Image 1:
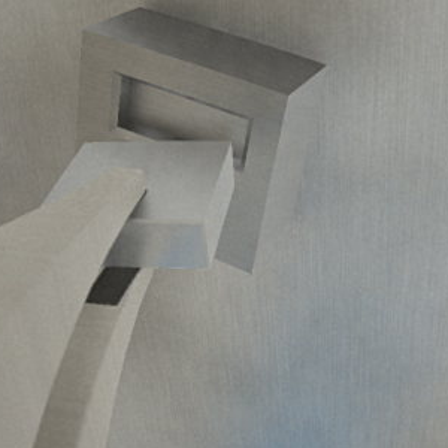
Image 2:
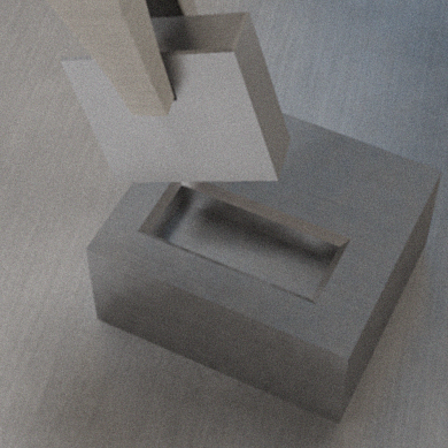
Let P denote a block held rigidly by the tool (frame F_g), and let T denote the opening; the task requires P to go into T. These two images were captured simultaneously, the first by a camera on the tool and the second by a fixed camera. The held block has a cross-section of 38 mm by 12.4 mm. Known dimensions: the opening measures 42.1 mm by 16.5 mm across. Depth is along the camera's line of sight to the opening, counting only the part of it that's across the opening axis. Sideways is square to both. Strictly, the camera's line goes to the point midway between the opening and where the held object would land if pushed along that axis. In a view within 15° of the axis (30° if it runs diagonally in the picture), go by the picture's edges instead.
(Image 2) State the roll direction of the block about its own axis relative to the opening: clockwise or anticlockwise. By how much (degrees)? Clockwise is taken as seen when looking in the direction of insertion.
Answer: 12° anticlockwise
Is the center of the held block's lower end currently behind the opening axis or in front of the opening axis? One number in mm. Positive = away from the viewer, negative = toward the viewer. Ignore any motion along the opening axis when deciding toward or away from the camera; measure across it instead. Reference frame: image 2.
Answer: +2
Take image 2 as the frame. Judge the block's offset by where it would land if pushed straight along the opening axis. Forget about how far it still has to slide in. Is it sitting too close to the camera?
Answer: No
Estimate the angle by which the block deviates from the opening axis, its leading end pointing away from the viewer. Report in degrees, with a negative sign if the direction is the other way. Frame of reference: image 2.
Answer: -8
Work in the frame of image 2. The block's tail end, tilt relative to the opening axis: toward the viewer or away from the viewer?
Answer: Away
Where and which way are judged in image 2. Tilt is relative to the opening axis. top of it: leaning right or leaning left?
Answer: left
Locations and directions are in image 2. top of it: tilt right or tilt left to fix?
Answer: right
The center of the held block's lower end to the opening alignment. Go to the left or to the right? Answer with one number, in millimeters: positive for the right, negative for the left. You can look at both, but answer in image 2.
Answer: +9
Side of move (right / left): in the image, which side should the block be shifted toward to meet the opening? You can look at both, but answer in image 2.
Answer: Right
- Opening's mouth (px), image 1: (175, 125)
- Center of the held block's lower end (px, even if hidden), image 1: (159, 162)
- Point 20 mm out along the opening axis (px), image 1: (137, 152)
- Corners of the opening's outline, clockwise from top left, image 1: (117, 78), (245, 122), (236, 174), (113, 128)
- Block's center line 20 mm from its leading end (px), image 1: (138, 204)
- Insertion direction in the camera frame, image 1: [0.29, -0.50, 0.81]
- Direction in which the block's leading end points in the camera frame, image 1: [0.00, -0.59, 0.81]
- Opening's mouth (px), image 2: (244, 235)
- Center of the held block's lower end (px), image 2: (204, 163)
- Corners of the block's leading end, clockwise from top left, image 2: (136, 147), (288, 144), (276, 180), (121, 182)
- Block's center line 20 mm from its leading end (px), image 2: (177, 95)
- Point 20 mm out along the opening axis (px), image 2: (244, 181)
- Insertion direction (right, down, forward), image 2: [-0.02, 0.62, 0.78]
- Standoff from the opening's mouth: 24 mm
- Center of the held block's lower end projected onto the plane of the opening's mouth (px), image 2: (206, 227)
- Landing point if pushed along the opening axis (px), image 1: (203, 129)
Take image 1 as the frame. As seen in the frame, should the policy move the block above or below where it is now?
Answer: Above
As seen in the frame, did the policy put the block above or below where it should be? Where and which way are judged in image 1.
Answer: Below
